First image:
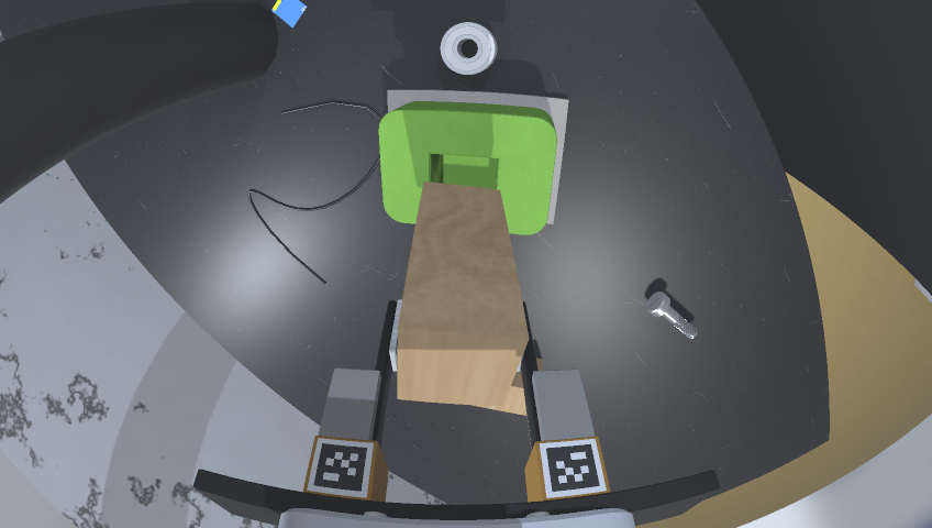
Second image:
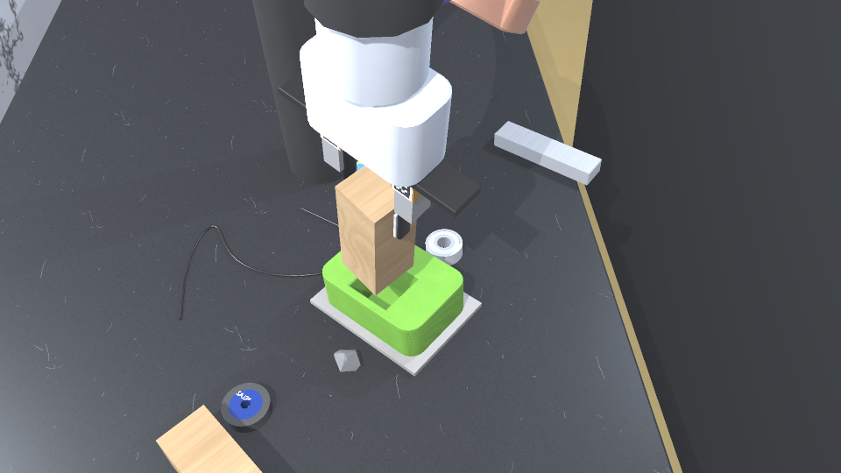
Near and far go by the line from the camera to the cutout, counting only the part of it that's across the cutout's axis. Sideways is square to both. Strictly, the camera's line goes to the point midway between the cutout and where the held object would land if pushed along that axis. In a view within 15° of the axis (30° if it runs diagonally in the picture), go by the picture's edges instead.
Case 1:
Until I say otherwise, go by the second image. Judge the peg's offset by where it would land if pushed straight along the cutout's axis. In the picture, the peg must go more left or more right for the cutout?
More right

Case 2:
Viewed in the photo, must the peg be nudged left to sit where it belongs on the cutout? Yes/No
No

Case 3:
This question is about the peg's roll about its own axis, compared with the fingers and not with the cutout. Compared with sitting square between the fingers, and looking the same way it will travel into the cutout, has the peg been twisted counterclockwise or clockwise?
clockwise

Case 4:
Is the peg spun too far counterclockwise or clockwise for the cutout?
Clockwise

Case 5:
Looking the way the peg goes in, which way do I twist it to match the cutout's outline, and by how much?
Counterclockwise, 7°

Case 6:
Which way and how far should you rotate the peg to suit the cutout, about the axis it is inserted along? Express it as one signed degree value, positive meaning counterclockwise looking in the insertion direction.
+7°

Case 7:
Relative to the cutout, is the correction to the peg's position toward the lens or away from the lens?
Away from the lens

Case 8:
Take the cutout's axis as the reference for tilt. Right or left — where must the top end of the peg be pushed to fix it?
It must be pushed to the left.

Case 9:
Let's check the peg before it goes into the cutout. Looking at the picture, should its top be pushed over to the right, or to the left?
Left

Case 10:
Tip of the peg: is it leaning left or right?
Left.

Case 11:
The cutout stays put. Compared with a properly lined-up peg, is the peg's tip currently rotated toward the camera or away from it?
The tip is rotated 11° away from the camera.

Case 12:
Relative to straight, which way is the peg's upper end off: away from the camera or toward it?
Its upper end is off toward the camera.
